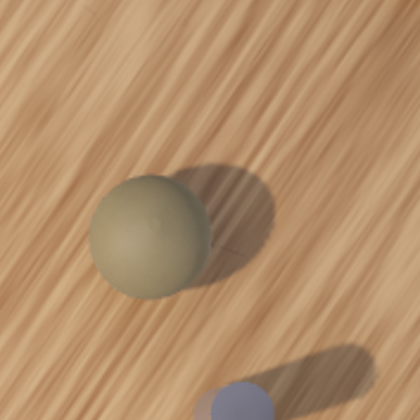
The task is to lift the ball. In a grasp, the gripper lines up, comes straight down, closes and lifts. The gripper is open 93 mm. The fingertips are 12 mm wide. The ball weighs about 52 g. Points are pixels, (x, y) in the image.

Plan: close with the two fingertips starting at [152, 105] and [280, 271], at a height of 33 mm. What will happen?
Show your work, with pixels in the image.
Way in: clear.
Between the pads: nothing. They close 3 mm to the side of it.
Answer: The fingers miss it, and close on air.
